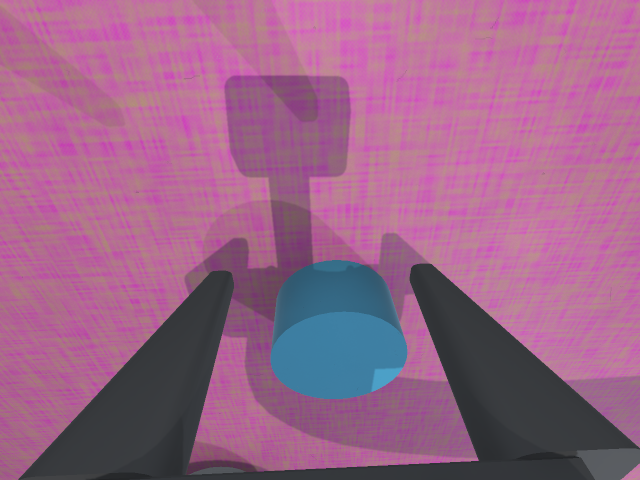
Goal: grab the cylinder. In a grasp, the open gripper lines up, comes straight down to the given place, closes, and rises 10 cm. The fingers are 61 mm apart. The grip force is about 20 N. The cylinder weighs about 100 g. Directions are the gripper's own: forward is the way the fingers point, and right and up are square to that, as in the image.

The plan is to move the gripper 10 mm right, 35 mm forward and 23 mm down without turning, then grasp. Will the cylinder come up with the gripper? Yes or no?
No

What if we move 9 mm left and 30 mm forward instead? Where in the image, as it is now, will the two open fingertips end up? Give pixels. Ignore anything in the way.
[224, 233] and [369, 228]

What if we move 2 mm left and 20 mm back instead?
[213, 325] and [422, 317]

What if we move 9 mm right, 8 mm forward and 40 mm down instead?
[272, 338] and [413, 333]

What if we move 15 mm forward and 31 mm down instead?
[251, 313] and [391, 307]
